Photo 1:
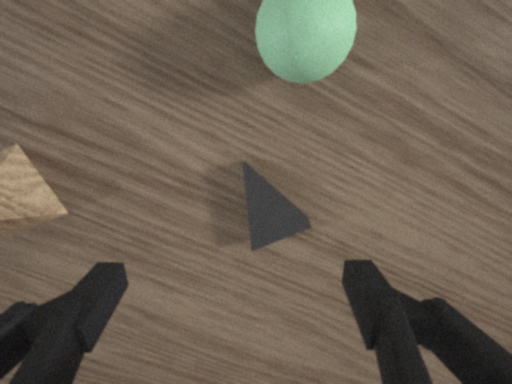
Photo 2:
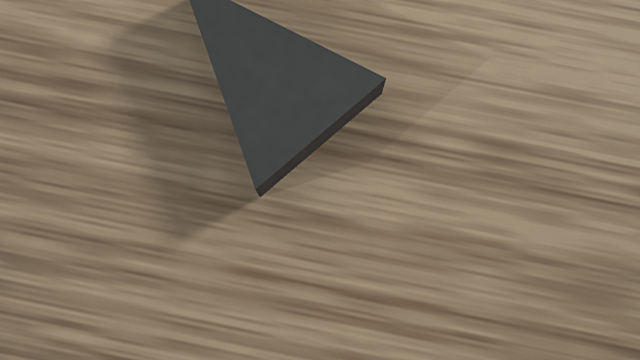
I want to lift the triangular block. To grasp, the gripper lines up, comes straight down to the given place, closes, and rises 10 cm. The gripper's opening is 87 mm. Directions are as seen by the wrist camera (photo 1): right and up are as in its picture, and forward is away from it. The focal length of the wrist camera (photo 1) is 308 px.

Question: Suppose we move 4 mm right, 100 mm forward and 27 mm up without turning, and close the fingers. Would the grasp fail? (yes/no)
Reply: no

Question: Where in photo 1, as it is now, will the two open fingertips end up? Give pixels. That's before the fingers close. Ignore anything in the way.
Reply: (189, 200) and (309, 198)

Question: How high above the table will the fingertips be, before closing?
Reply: 4 mm

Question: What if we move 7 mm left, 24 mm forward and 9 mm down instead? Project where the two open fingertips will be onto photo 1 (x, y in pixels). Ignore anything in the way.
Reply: (133, 278) and (314, 276)

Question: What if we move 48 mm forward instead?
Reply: (162, 250) and (318, 249)
